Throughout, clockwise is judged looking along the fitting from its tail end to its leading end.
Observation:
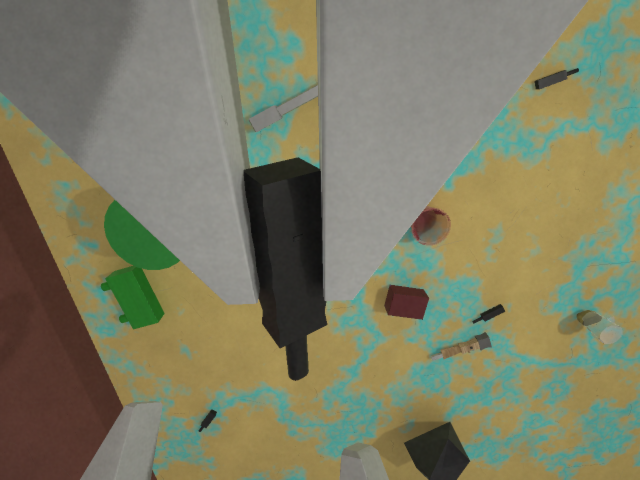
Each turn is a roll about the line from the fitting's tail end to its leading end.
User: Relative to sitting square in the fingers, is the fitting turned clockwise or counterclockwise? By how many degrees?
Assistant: 31° counterclockwise
